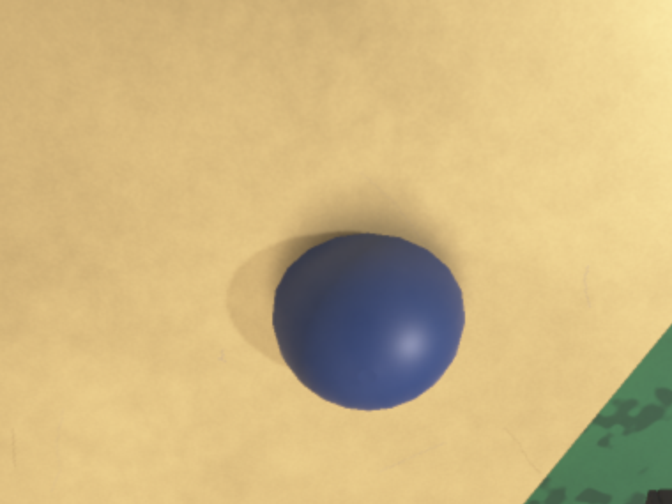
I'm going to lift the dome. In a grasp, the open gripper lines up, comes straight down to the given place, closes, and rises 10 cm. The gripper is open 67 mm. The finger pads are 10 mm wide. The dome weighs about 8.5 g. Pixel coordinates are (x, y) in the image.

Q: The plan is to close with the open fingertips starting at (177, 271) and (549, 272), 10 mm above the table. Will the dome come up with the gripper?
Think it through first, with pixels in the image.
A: Way in: clear.
The fingers overlap it by 5 mm from their tips.
They meet a corner or a slope.
That's too steep for friction to hold.
Answer: No
